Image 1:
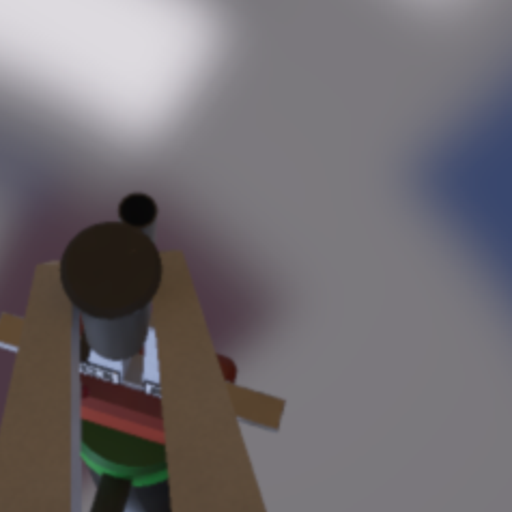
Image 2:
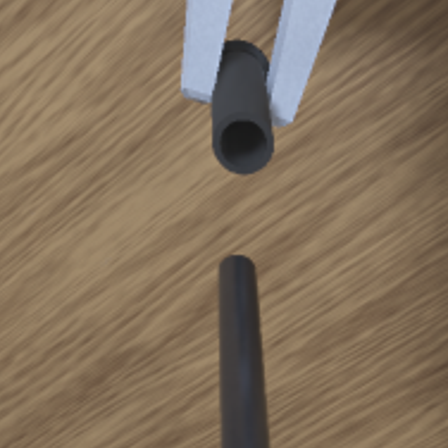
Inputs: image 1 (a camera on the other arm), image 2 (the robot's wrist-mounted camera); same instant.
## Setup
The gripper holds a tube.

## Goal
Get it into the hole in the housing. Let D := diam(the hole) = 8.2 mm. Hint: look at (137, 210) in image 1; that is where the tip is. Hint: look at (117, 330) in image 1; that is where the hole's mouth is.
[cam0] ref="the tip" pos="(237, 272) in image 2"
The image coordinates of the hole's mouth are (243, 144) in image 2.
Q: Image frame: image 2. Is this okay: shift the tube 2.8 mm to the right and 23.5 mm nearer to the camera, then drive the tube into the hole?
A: Yes. It's already straight, so go ahead.
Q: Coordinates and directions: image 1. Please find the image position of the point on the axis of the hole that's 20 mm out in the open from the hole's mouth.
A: (119, 356)
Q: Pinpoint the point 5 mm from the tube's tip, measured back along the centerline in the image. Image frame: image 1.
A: (137, 220)
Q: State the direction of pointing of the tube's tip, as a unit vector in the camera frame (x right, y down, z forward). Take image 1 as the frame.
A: [0.07, -0.36, -0.93]
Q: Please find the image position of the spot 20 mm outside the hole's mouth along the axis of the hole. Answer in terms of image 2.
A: (247, 195)
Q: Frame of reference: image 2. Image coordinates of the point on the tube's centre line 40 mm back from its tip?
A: (243, 398)
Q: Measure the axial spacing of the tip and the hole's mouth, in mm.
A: 1.7 mm
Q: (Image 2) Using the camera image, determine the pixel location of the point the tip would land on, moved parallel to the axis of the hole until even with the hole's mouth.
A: (236, 268)
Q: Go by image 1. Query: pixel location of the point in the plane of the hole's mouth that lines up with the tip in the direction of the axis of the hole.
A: (137, 207)
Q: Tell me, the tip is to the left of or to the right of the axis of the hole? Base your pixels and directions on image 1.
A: right
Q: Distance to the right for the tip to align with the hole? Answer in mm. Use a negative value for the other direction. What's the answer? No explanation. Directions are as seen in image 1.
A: -4.5
